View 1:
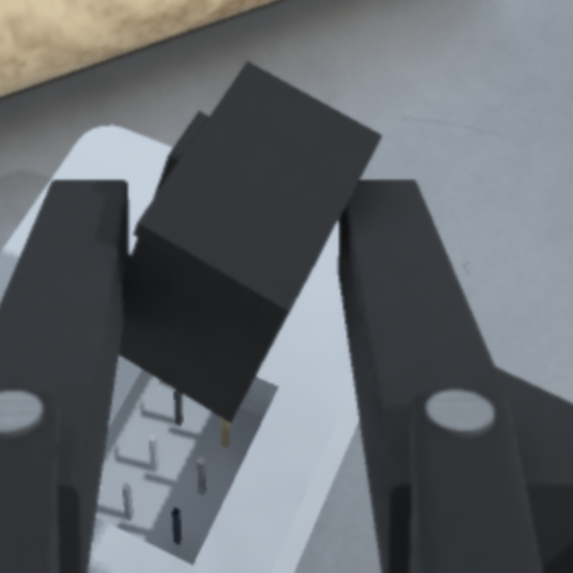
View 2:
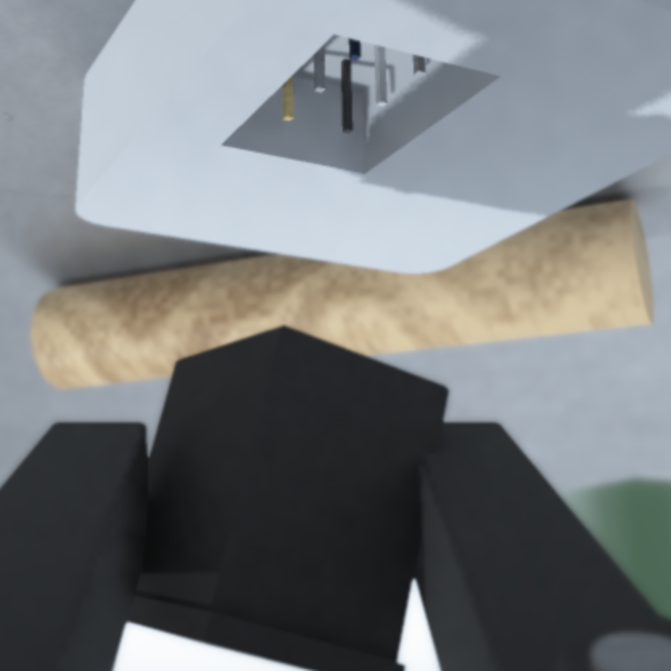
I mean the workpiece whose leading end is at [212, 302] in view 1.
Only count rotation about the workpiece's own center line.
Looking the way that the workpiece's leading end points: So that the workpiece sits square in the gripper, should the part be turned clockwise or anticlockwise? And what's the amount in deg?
26.5° anticlockwise

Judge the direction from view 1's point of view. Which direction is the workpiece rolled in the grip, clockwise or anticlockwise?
clockwise
